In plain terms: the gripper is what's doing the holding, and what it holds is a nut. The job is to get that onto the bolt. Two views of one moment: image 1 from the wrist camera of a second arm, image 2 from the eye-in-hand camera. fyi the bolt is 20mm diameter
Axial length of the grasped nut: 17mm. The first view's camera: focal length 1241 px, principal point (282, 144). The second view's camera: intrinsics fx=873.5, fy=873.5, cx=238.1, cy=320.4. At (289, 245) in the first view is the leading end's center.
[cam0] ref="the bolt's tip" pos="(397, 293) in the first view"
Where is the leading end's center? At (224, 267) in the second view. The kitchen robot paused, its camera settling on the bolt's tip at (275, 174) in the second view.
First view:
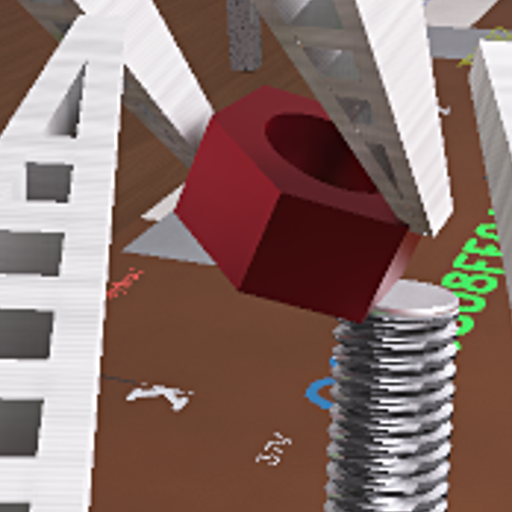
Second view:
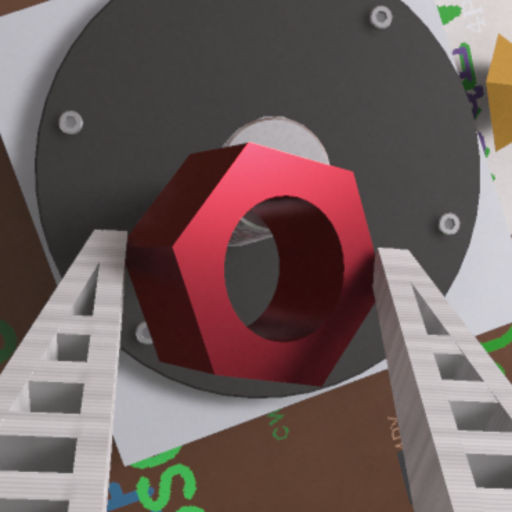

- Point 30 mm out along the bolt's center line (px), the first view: (408, 101)
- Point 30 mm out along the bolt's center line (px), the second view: (307, 149)
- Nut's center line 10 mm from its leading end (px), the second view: (259, 268)
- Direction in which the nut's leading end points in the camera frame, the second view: [-0.53, -0.07, 0.85]
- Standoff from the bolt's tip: 8.1 mm
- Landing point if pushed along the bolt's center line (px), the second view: (220, 267)
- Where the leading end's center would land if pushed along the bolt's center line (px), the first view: (287, 297)
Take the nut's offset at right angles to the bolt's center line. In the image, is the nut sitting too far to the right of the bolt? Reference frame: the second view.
No
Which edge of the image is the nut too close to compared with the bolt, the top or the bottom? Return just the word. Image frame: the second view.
bottom
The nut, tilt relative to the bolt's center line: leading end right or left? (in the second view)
Left
